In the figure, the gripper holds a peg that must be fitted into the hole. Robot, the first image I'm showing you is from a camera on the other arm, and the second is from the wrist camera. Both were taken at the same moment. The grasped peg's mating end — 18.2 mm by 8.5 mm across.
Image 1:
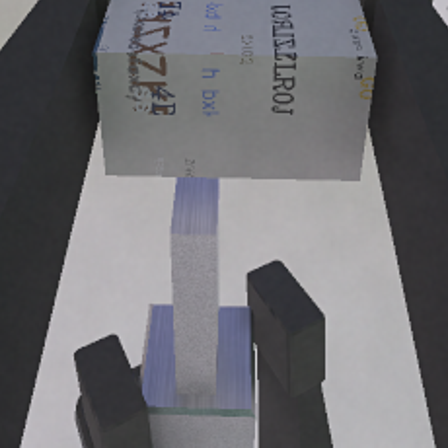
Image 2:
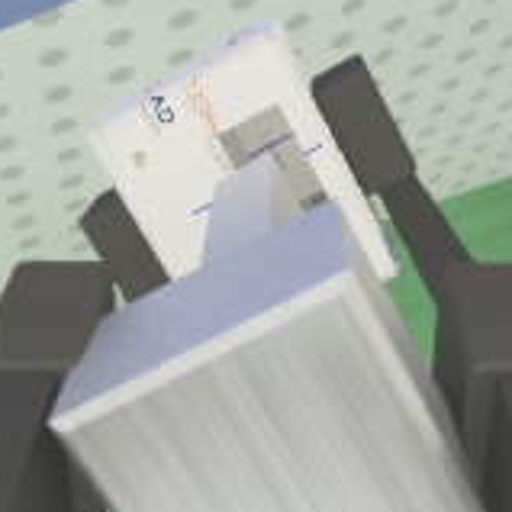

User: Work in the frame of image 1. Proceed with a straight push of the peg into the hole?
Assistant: Yes. It's lined up and straight, so slide it straight in.
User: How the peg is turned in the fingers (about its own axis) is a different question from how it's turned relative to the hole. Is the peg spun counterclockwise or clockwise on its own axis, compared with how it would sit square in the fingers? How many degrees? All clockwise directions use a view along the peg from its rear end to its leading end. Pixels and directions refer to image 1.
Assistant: 29° counterclockwise
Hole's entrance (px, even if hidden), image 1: [192, 75]
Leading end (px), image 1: [196, 195]
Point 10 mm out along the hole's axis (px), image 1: [193, 121]
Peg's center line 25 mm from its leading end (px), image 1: [197, 282]
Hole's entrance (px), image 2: [278, 176]
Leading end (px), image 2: [275, 225]
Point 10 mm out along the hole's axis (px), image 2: [278, 191]
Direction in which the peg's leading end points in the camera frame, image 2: [0.00, -0.38, 0.93]
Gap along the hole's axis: 28.6 mm
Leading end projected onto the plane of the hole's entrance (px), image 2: [276, 174]
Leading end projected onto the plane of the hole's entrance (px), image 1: [194, 74]
